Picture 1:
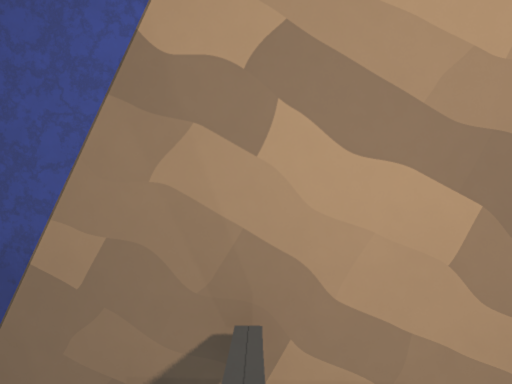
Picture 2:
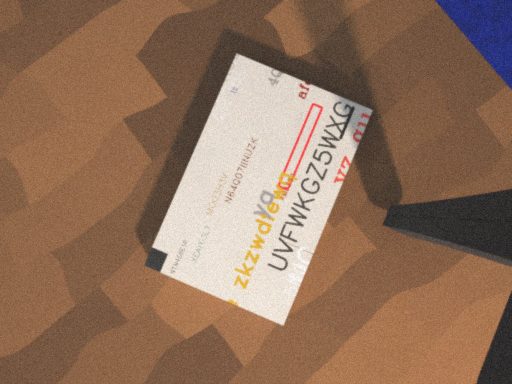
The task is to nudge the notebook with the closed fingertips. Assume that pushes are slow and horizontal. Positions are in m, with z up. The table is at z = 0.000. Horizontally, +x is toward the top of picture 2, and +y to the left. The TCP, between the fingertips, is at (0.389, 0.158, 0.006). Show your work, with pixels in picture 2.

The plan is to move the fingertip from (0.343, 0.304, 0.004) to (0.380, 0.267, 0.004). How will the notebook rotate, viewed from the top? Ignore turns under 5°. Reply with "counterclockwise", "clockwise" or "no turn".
Center of mass: (259, 187)
Path: (136, 302) to (203, 237)
Looking along the push, its line passes 0.002 m left of the center of mass.
That leaves almost no lever to turn it.
Answer: no turn
